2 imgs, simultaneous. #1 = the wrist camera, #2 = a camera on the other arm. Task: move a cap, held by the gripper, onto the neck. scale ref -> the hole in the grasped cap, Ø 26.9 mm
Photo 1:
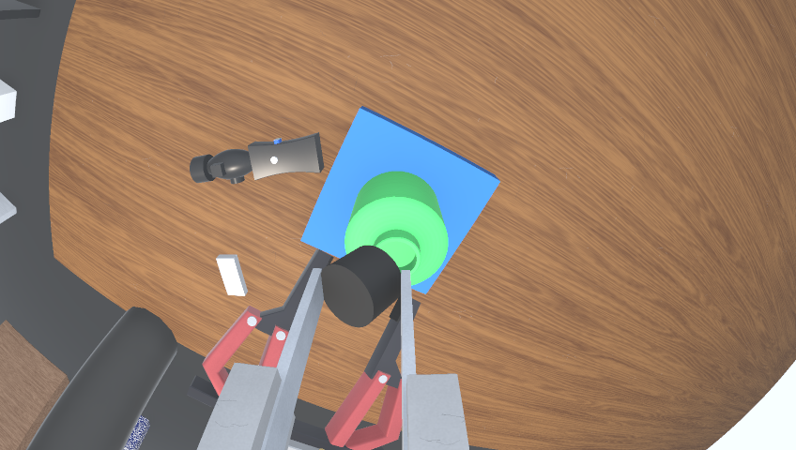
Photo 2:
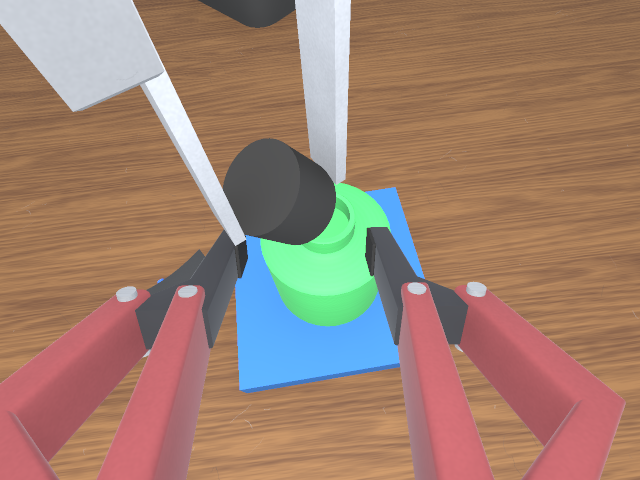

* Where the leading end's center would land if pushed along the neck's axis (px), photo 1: (377, 257)
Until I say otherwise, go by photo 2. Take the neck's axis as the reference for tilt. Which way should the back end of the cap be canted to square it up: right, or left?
It should be canted right.
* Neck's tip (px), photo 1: (396, 259)
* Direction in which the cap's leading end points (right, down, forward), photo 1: [0.54, -0.32, 0.78]
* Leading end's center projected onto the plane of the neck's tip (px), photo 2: (302, 226)
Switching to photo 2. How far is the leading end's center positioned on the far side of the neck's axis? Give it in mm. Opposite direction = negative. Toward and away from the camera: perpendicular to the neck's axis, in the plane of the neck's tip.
-3.7
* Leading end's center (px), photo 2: (298, 203)
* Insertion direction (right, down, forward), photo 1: [0.00, -0.43, 0.90]
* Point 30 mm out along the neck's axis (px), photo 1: (396, 295)
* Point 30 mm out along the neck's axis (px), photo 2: (320, 166)
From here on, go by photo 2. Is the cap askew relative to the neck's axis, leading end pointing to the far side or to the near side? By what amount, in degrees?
Far side, 15°
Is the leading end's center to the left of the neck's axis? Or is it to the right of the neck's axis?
Left
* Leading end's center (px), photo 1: (375, 274)
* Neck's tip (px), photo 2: (324, 215)
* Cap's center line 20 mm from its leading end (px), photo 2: (263, 188)
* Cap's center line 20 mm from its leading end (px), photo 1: (348, 294)
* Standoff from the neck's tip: 16.0 mm
